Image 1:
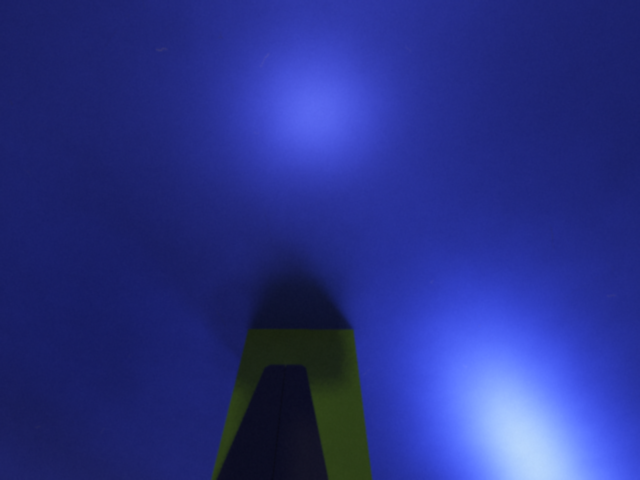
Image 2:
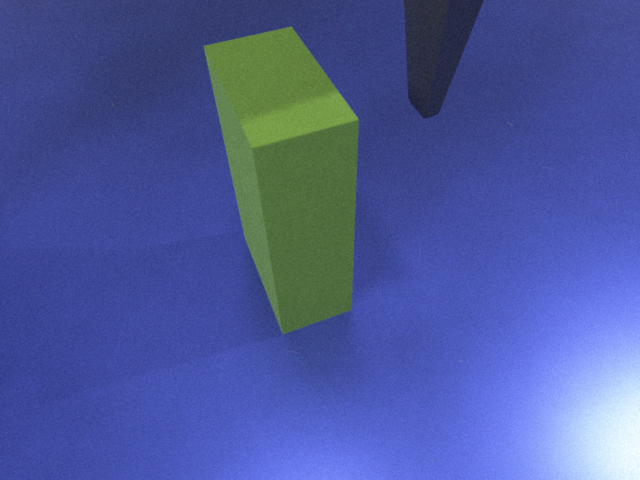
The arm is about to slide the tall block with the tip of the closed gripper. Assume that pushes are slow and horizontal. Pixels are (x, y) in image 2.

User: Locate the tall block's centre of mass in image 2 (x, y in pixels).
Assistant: [286, 194]
